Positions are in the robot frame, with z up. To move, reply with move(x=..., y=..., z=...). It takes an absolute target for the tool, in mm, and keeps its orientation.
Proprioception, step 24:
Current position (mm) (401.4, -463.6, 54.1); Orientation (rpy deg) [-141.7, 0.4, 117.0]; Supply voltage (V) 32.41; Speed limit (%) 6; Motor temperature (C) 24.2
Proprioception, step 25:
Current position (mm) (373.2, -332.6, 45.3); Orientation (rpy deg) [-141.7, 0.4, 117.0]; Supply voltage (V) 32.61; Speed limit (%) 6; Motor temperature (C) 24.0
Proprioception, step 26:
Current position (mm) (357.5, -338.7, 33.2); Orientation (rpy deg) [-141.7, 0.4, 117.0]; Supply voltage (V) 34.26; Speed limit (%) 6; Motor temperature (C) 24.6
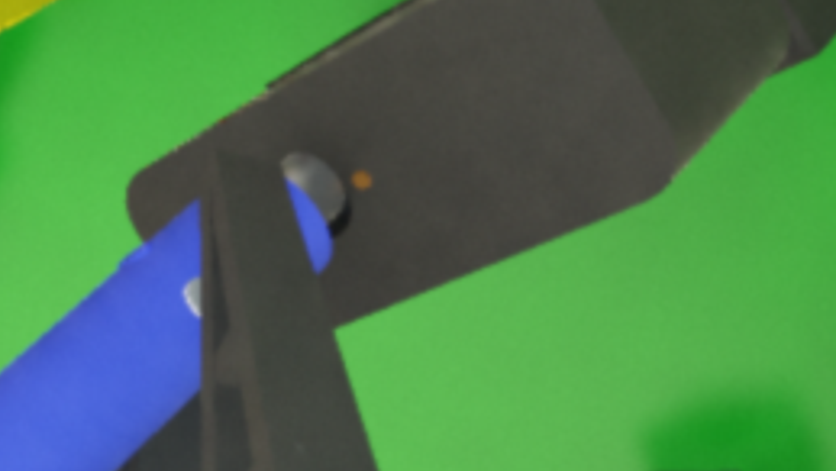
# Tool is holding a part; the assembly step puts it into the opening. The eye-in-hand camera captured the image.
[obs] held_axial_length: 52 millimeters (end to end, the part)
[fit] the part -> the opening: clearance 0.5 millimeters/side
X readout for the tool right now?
357.5 mm

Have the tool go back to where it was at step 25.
move(x=373.2, y=-332.6, z=45.3)

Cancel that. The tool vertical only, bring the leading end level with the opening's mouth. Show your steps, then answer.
Now at (357.5, -338.7, 33.2)
Move by (0.0, 0.0, -1.4)
x: 357.5 + 0.0 = 357.5
y: -338.7 + 0.0 = -338.7
z: 33.2 - 1.4 = 31.8
Answer: move(x=357.5, y=-338.7, z=31.8)

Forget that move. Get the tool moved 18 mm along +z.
move(x=357.5, y=-338.7, z=51.2)
